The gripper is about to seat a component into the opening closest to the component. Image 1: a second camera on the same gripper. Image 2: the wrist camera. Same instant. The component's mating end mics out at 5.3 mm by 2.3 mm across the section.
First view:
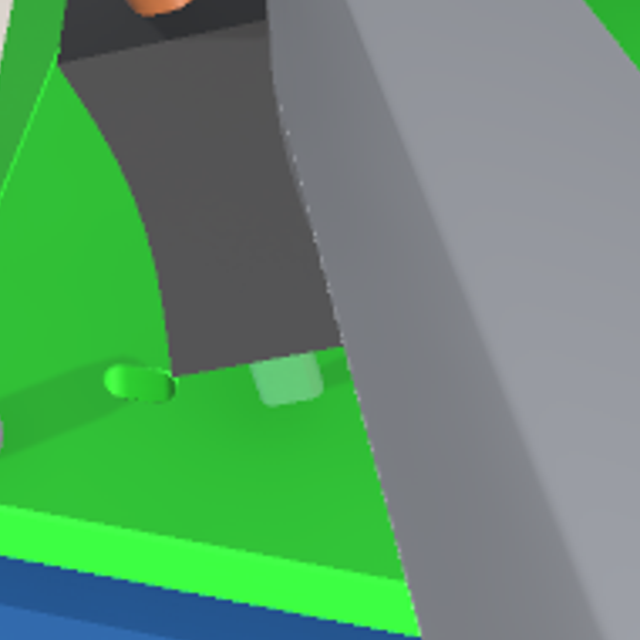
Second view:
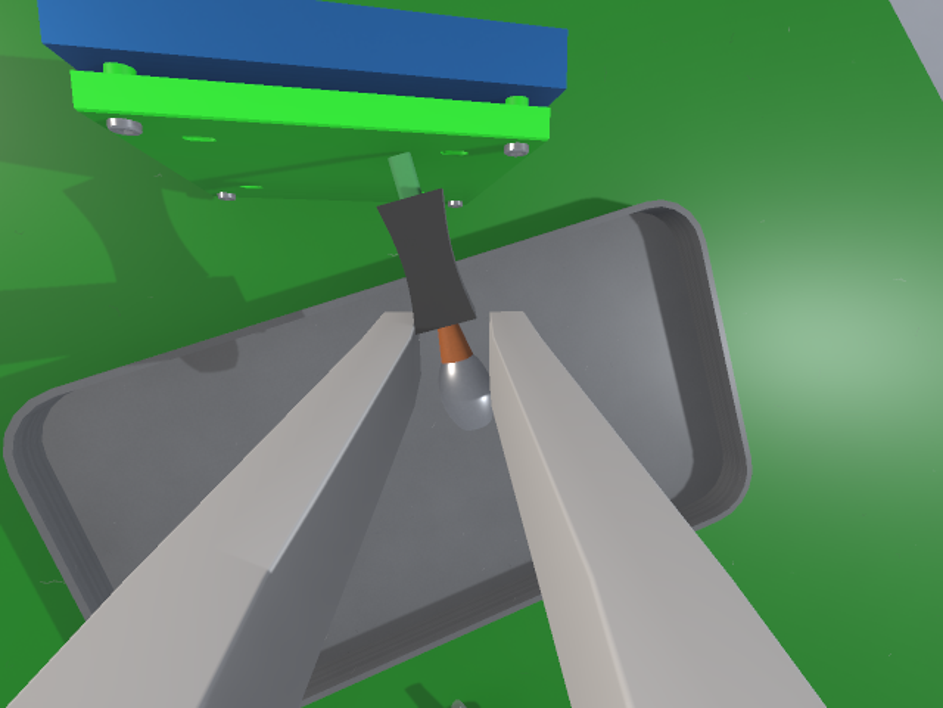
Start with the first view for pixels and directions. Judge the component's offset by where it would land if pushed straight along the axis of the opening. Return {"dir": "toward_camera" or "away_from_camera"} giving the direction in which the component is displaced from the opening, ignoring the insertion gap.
{"dir": "toward_camera"}
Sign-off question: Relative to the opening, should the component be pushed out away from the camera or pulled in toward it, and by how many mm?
Out away from the camera, 1 mm
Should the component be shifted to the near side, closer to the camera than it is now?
No
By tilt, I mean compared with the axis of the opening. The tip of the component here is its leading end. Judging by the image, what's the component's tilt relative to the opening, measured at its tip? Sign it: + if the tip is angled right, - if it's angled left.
15°
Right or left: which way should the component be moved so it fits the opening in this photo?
left
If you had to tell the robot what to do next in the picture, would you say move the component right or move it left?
I'd say move it left.
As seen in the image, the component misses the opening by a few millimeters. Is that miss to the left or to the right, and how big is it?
To the right, 12 mm
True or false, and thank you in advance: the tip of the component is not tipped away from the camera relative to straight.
True
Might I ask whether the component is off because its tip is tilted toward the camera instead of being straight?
Yes
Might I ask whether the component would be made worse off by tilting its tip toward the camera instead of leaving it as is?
Yes
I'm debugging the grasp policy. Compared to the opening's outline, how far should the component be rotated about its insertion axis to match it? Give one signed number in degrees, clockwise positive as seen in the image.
12°
